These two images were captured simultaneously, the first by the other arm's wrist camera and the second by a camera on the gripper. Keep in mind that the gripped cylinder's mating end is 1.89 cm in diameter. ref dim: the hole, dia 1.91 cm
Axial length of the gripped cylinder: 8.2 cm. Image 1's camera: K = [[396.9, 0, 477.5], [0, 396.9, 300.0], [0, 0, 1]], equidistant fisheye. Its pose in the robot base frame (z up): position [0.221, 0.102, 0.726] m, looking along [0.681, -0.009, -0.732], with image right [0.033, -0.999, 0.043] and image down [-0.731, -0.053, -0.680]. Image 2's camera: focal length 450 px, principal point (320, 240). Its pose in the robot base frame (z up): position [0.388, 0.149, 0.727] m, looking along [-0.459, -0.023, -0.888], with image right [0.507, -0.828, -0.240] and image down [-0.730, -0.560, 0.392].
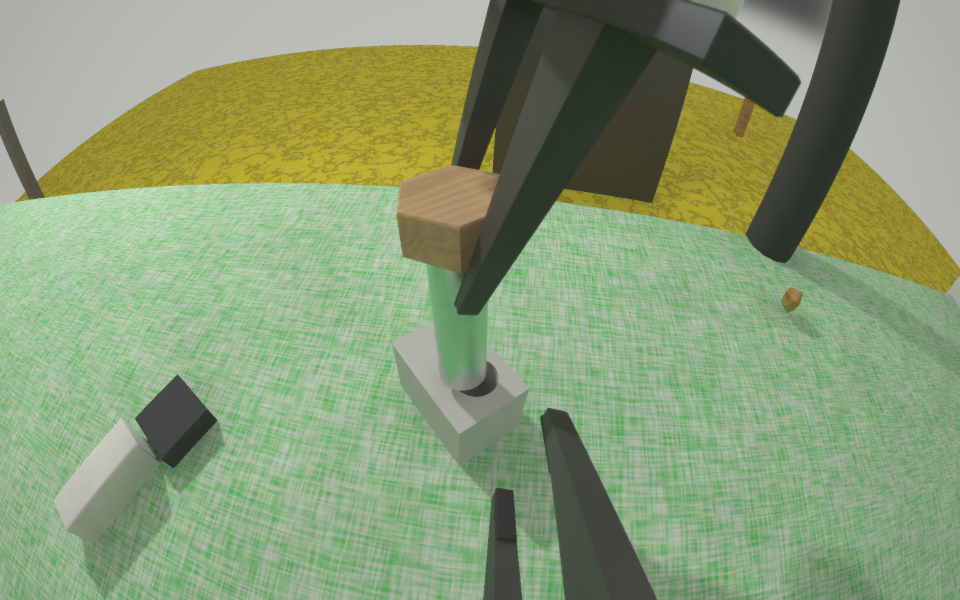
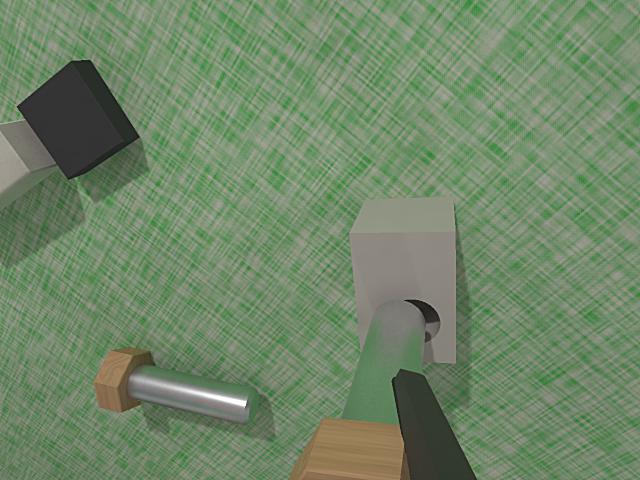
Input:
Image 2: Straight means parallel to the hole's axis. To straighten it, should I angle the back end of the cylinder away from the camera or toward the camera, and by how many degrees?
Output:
Away from the camera, 3 degrees
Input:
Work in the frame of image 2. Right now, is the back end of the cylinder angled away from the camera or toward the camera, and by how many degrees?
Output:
Toward the camera, 3 degrees
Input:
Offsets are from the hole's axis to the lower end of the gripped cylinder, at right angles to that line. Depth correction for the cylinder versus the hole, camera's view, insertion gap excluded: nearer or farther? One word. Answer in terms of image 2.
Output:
farther
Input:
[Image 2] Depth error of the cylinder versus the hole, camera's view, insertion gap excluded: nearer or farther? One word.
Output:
nearer
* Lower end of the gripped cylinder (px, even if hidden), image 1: (462, 373)
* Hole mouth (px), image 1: (475, 376)
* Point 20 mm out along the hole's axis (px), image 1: (477, 348)
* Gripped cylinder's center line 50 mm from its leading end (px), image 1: (458, 282)
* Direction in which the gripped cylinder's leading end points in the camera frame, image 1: [0.00, 0.71, 0.70]
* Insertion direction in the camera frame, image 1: [-0.04, 0.68, 0.73]
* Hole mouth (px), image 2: (413, 322)
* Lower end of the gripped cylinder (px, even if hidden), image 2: (398, 320)
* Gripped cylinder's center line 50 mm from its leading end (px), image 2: (379, 418)
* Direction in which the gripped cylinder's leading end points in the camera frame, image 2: [0.26, -0.34, 0.91]
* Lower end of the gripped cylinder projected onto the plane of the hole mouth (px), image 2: (399, 315)
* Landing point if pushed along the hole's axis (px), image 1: (462, 378)
